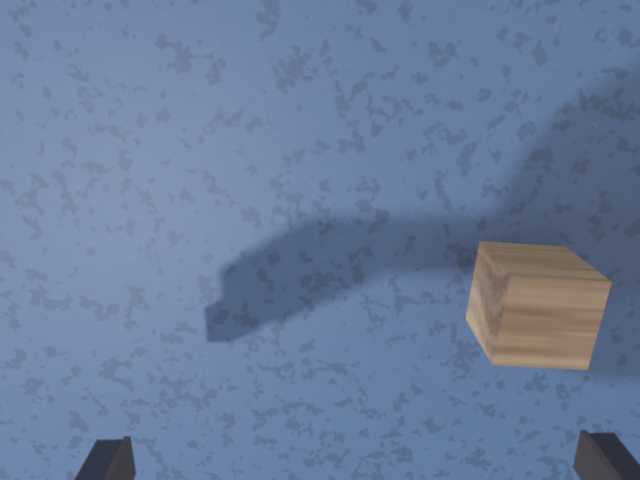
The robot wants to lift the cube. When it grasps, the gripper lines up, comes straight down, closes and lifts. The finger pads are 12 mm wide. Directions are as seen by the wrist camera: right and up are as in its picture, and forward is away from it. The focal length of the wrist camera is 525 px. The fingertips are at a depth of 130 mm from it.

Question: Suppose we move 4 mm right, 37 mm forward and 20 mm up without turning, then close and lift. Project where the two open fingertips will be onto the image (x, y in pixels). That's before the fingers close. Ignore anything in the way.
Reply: (187, 342) and (531, 338)

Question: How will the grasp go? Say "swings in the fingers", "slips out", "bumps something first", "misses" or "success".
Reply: bumps something first
